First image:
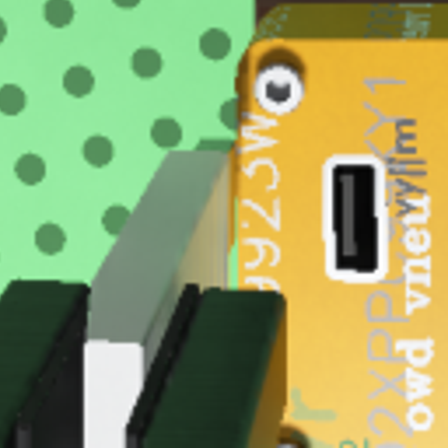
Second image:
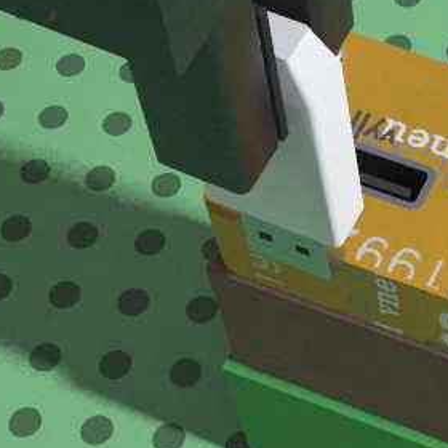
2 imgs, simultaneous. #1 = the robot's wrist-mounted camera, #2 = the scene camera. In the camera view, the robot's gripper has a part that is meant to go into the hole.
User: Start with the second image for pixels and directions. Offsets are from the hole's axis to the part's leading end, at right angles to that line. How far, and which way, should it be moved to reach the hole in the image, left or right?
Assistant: 12.4 mm right
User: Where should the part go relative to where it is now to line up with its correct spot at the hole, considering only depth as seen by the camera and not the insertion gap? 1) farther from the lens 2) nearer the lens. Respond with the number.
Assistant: 1
